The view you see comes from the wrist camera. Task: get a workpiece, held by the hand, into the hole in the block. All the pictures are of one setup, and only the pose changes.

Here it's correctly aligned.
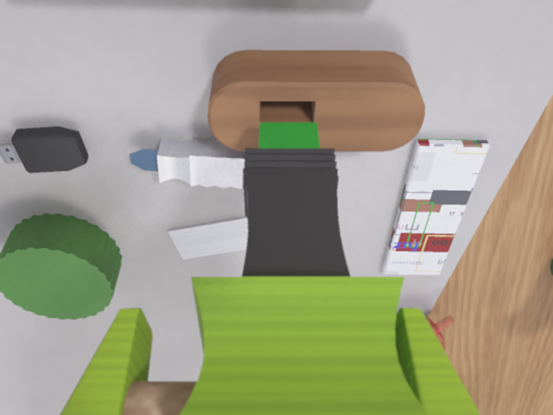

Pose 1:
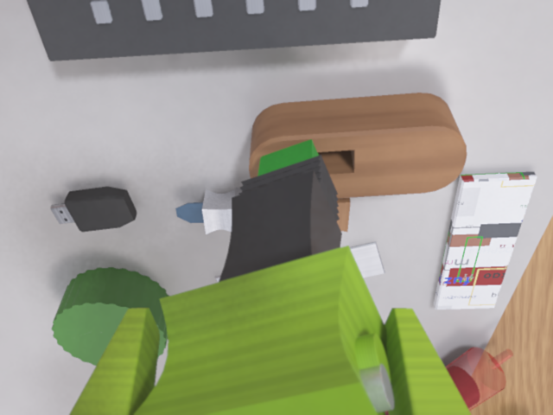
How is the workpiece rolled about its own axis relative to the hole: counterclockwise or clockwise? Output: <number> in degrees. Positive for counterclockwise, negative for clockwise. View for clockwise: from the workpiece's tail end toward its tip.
18
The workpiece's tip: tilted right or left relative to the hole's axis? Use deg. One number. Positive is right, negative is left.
2
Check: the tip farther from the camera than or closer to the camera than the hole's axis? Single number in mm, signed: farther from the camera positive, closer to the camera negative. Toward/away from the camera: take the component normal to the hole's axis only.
-4.0
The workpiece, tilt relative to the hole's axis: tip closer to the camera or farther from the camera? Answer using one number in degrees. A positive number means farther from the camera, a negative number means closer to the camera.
5
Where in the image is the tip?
[291, 158]

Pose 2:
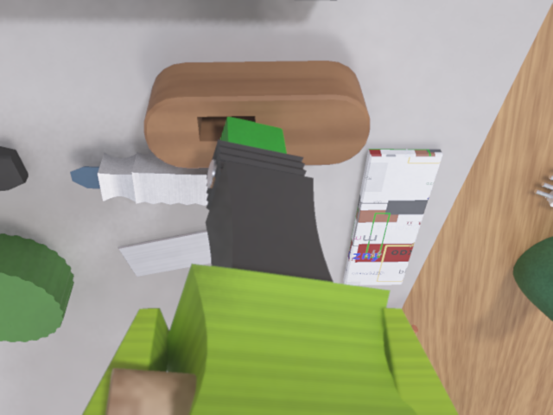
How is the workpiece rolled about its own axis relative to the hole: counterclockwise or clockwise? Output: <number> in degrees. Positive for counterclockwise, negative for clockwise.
-18
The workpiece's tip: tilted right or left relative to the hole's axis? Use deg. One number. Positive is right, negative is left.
-3
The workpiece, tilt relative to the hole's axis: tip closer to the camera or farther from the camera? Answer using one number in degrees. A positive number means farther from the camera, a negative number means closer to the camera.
0
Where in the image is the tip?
[250, 133]
